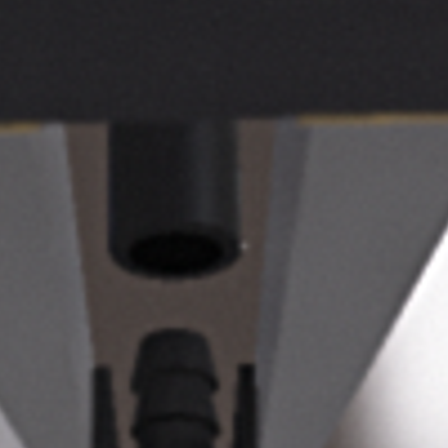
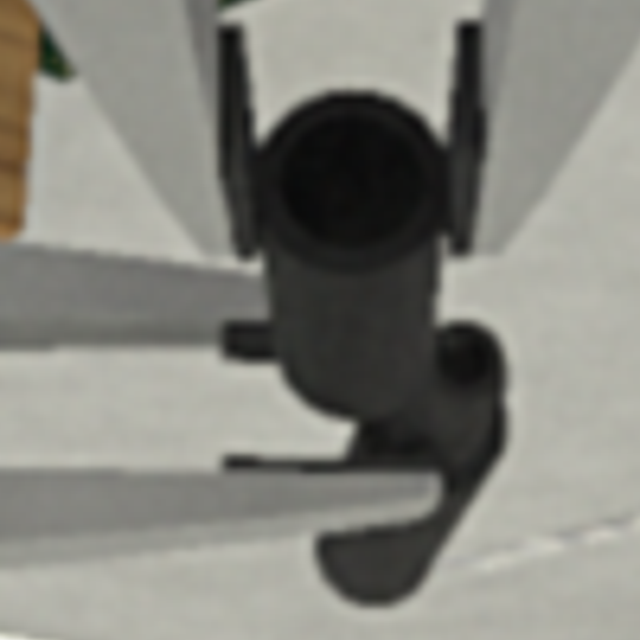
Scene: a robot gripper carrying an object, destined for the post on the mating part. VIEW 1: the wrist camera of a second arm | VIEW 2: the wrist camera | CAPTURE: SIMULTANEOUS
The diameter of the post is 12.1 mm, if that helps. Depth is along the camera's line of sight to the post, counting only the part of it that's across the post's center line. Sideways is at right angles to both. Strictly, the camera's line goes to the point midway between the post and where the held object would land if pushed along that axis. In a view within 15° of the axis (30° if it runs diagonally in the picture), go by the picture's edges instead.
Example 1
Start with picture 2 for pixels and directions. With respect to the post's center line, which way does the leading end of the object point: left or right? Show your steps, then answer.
Leading end at [353, 346]
30 mm back along its center line: [352, 255]
If it were straight, that would be at [380, 255]
The difference has a component of 26.0 px left
At about 10.57 px/mm, that's 26.0 / 10.57 = 2.5 mm
Its tail end leans asin(2.5 / 30) = 5° that way, so its leading end points right
Answer: right
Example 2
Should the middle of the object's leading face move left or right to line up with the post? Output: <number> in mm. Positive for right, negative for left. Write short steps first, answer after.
Leading end at [353, 346], post at [463, 360]
Gap along the axis ≈ 6.3 mm
Pushed straight on, it lands at [348, 362]
Its miss has a component of 106.4 px left
Scale that way ≈ 9.04 px/mm
Offset = 106.4 / 9.04 = 11.8 mm
Answer: 11.8
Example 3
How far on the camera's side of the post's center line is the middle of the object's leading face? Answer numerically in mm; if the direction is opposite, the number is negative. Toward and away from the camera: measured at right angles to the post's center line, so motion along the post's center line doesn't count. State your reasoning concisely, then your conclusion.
Picture 2: leading end at [353, 346], post at [463, 360]
Picture 1: leading end at [175, 253], post at [173, 344]
Let g be the gap along the axis, d the offset away from picture 2's camera, and s the offset to the right in picture 2
s ≈ -11.8 mm
In picture 2 it looks -3.7 mm out along the axis: 0.31 g + 0.95 d + 0.08 s = -3.7
In picture 1 it looks 11.5 mm out along the axis: 0.89 g - 0.16 d - 0.42 s = 11.5
Solving: g = 6.5 mm, d = -5.0 mm
Answer: 5.0
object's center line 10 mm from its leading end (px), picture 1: [174, 182]
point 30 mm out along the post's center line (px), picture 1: [170, 152]
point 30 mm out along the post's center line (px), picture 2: [505, 273]
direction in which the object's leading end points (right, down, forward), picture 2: [0.05, 0.30, 0.95]
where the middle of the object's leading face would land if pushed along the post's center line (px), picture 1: [176, 297]
